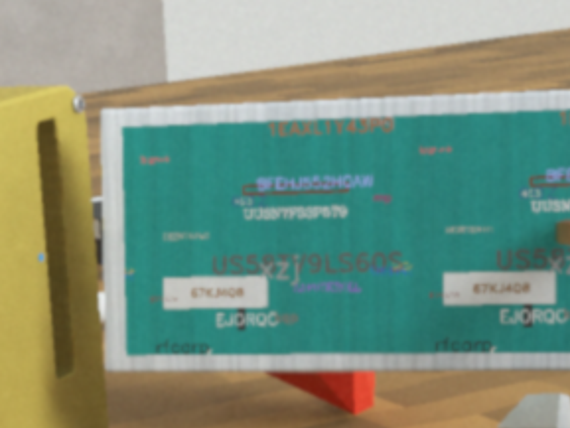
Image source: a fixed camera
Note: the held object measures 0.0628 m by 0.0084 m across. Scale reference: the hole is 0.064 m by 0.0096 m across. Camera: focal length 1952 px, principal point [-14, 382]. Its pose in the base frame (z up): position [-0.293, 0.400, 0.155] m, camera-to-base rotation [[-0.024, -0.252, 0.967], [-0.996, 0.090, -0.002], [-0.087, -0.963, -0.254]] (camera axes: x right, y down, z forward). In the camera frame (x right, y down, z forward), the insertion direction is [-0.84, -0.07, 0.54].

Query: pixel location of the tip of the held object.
[106, 241]
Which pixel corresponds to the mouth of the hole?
[57, 250]
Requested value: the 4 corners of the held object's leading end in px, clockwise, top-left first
[100, 109], [108, 111], [113, 370], [105, 373]
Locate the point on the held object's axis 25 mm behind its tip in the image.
[210, 239]
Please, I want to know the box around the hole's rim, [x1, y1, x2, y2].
[36, 117, 76, 381]
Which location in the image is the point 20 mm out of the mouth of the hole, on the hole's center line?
[128, 252]
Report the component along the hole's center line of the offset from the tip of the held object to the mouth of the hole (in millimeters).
15.0 mm
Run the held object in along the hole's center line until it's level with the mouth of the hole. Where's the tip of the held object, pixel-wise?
[53, 240]
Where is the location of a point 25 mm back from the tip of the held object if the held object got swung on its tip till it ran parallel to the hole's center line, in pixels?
[200, 244]
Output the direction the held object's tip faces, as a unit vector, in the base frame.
[0.29, 0.96, 0.01]
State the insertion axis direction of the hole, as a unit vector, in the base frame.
[0.56, 0.83, 0.00]
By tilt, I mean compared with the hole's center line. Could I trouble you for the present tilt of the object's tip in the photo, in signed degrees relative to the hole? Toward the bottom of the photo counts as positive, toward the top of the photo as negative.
+3°
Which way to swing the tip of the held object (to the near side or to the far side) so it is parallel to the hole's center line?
Far side
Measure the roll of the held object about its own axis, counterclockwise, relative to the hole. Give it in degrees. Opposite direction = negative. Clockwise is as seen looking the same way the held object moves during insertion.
-11
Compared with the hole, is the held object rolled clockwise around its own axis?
Yes
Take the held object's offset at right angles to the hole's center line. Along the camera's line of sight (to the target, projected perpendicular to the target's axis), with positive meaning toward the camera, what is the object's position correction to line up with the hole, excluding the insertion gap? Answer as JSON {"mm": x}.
{"mm": -1.9}
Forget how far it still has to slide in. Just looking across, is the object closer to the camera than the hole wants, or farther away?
closer
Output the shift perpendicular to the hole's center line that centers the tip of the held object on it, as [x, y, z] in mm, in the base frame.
[1.1, -0.7, -2.8]
